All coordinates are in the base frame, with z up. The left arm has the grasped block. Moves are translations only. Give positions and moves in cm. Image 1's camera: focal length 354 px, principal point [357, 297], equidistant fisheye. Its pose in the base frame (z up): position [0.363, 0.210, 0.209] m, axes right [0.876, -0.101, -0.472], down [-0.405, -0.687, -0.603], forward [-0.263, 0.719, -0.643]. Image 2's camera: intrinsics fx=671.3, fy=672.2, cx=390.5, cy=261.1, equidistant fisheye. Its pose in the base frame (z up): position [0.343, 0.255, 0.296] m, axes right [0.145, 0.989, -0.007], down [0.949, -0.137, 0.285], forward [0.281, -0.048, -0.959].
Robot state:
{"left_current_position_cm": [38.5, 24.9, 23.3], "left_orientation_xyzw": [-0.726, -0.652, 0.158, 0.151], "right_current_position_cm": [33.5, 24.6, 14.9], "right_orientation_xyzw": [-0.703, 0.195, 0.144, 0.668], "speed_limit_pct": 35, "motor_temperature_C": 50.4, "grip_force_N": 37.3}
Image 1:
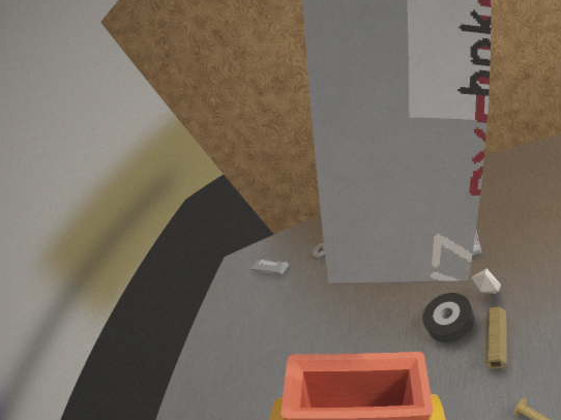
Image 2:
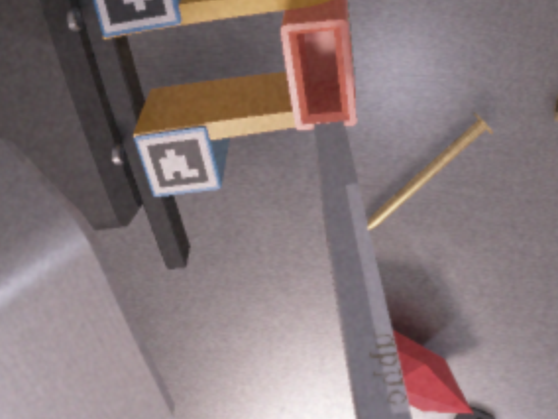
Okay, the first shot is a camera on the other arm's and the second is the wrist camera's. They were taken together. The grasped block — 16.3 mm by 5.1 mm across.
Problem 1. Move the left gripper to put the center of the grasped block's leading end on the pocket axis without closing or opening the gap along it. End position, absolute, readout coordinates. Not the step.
[38.0, 24.7, 23.6]
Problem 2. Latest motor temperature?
50.4 C
